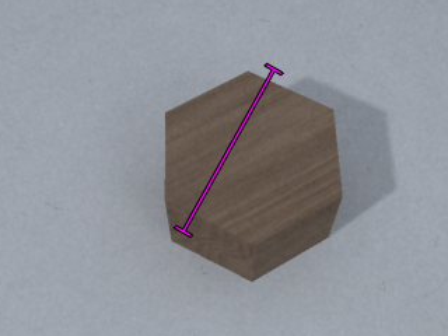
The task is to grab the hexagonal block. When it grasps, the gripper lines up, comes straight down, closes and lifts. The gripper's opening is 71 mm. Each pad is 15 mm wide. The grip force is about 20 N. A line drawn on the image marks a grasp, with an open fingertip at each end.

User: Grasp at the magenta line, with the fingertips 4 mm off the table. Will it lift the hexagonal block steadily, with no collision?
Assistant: No
